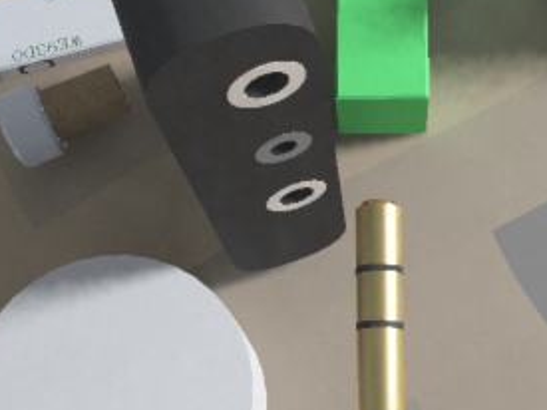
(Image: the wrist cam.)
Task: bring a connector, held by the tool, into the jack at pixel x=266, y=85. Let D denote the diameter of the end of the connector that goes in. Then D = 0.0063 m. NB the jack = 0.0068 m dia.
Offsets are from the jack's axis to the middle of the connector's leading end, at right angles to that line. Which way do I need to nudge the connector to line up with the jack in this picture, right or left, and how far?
Left, 8.6 mm
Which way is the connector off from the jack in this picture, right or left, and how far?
Right, 8.6 mm
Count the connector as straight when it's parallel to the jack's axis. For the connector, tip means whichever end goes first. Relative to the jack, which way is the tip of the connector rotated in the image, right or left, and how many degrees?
Right, 20 degrees
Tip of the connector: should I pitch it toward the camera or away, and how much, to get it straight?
Away, 2°
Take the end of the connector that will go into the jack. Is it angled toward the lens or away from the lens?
Toward the lens
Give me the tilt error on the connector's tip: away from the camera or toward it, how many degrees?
Toward the camera, 2°
